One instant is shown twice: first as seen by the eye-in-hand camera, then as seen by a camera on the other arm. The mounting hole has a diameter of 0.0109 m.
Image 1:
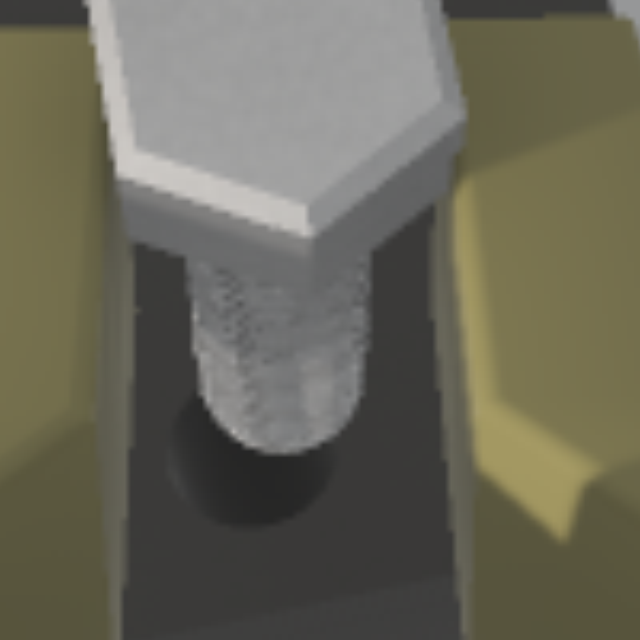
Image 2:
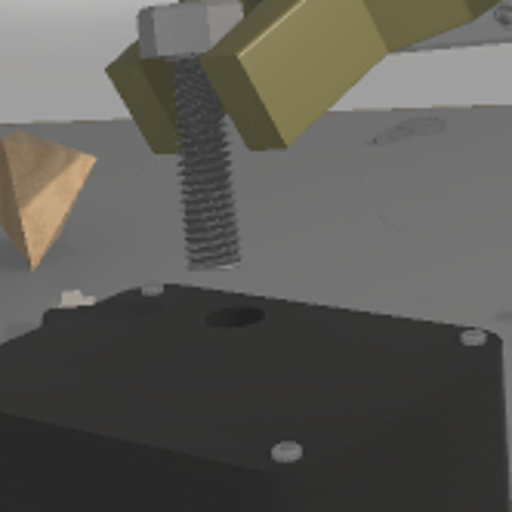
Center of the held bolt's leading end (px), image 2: [215, 267]
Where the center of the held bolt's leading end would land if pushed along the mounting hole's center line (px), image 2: [219, 315]
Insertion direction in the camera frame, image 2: [0.08, 0.96, 0.25]
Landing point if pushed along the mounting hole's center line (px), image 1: [301, 434]
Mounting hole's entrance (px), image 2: [234, 317]
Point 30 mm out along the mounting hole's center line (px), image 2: [217, 144]
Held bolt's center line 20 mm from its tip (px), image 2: [203, 149]
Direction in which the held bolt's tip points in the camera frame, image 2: [0.10, 0.99, 0.09]
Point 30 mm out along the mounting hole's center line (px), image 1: [169, 218]
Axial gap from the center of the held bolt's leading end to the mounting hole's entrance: 8.5 mm
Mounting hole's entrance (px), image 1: [253, 446]
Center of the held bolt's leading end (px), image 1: [282, 377]
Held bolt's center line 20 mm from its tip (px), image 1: [279, 251]
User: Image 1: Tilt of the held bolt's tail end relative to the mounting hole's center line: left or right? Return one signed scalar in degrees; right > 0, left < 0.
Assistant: 5
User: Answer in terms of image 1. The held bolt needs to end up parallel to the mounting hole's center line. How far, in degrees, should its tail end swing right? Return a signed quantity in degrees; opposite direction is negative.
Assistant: -5
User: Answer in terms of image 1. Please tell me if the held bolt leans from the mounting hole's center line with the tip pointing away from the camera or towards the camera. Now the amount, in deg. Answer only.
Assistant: 8° away
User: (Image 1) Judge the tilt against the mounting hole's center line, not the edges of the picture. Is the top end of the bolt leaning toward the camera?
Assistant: Yes
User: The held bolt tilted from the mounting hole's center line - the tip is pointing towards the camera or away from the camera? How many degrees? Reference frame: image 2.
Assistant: 10° towards
